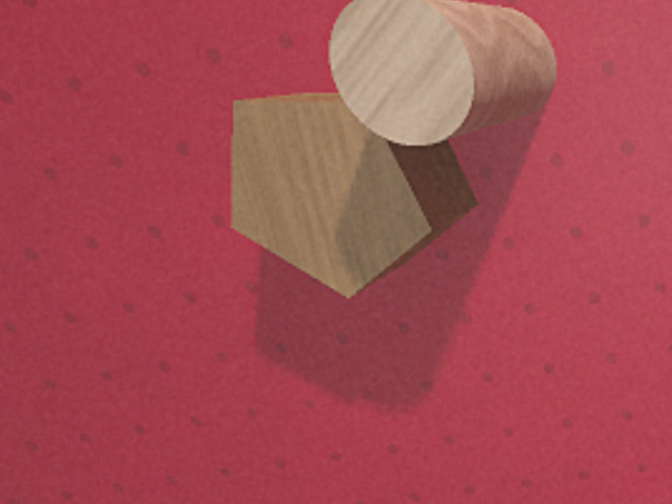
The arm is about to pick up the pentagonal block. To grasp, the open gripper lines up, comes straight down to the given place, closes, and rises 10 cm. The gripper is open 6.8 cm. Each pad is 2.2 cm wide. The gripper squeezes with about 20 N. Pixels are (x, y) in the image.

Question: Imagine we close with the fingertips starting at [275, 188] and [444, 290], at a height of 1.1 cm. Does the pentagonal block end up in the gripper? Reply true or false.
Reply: true
